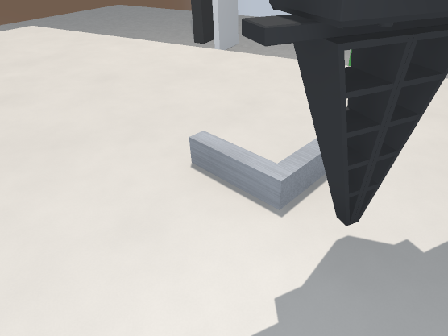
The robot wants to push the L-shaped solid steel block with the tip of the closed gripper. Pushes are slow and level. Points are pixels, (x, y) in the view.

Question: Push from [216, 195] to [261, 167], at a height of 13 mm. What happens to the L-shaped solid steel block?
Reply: It slides along with almost no turn.
